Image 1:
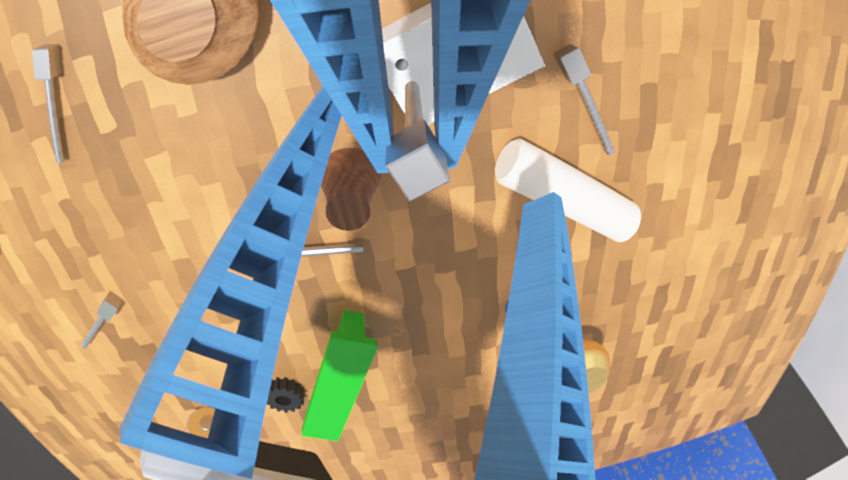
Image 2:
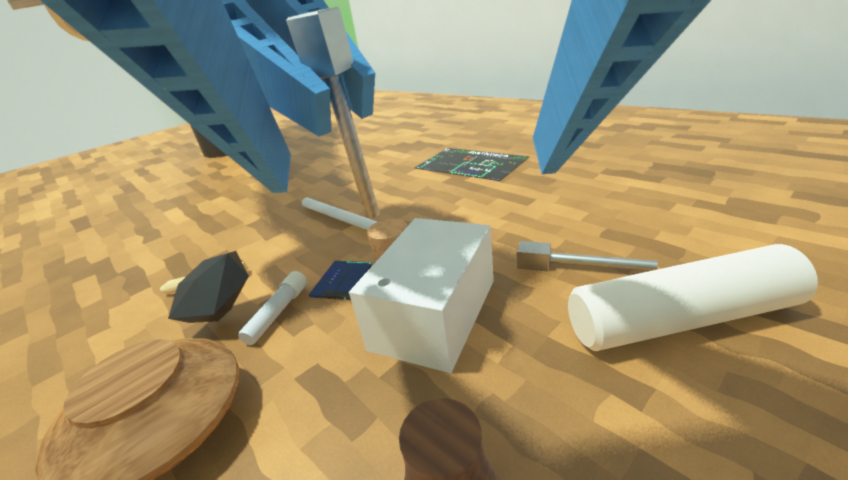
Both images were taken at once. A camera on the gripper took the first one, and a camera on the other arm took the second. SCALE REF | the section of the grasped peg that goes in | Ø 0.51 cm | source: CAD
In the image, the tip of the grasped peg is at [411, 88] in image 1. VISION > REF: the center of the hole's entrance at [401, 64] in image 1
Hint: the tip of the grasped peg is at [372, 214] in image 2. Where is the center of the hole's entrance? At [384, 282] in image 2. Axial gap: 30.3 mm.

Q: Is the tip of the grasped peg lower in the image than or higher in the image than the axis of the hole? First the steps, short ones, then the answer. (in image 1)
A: Leading end at [411, 88], hole at [401, 64]
Gap along the axis ≈ 30.3 mm
Pushed straight in, it lands at [405, 66]
Its miss has a component of 1.7 px down in the image
Scale that way ≈ 2.4 px/mm
Offset = 1.7 / 2.4 = 0.7 mm
Answer: Lower

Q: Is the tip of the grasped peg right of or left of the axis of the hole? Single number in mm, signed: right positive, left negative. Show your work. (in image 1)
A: Leading end at [411, 88], hole at [401, 64]
Gap along the axis ≈ 30.3 mm
Pushed straight in, it lands at [405, 66]
Its miss has a component of 3.3 px right
Scale that way ≈ 2.53 px/mm
Offset = 3.3 / 2.53 = 1.3 mm
Answer: 1.3

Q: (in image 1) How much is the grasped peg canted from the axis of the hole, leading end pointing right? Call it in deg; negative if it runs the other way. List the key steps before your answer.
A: Leading end at [411, 88]
50 mm back along its center line: [416, 148]
If it were straight, that would be at [429, 147]
The difference has a component of 13.7 px left
At about 4.06 px/mm, that's 13.7 / 4.06 = 3.4 mm
Its back end leans asin(3.4 / 50) = 4° that way, so its leading end points right
Answer: 4

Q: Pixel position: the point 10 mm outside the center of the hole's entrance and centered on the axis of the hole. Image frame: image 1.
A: [403, 71]

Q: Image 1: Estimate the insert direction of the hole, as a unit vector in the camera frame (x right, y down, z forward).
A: [-0.12, -0.57, 0.81]

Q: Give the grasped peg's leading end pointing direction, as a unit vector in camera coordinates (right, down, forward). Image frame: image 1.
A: [-0.05, -0.57, 0.82]

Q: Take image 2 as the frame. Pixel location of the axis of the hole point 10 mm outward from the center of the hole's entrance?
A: [379, 261]

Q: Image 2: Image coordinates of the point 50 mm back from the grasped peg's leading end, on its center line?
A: [329, 67]

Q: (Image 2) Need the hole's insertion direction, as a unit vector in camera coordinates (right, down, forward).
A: [0.13, 0.85, 0.51]

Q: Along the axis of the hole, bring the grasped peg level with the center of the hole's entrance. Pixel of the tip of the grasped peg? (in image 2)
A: [387, 281]
